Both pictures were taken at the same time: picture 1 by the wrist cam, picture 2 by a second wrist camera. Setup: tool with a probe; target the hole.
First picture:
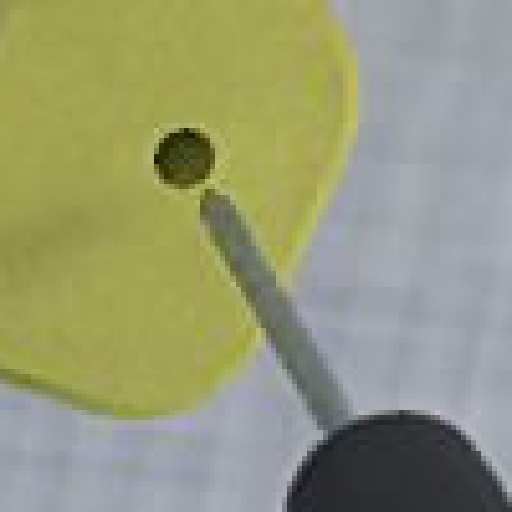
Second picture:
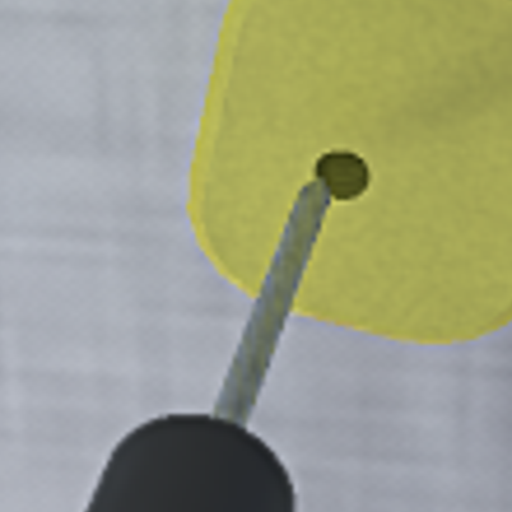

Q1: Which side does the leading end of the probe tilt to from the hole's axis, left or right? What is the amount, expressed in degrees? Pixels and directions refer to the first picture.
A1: Right, 2°
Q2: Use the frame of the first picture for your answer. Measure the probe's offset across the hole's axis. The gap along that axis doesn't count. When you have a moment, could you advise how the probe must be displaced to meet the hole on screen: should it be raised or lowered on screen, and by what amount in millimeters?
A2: Raised, 1.3 mm
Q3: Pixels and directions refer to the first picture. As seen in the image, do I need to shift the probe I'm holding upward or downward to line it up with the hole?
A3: upward
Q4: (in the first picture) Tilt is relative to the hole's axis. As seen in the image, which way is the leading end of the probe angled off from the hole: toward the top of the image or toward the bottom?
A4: top
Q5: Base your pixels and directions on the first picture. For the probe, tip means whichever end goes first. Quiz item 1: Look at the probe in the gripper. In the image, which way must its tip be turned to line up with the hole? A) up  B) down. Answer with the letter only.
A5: B
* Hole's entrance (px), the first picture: [184, 159]
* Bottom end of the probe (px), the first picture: [205, 191]
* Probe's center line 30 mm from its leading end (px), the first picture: [333, 413]
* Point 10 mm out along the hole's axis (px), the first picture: [227, 204]
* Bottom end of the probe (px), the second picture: [321, 178]
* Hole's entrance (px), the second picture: [341, 175]
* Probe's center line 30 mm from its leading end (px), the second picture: [235, 403]
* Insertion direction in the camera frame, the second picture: [0.28, -0.54, 0.80]
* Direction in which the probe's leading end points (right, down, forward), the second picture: [0.28, -0.45, 0.85]
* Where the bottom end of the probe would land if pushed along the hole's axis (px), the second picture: [327, 158]
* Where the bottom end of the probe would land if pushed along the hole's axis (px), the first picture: [195, 180]
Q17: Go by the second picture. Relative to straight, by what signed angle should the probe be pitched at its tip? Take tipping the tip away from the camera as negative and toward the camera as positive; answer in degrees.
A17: +6°
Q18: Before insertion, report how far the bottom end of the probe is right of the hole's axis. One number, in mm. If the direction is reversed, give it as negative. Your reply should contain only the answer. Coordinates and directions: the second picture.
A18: -1.1
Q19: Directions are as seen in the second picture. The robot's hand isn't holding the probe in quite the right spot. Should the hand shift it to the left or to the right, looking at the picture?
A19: It should shift it to the right.
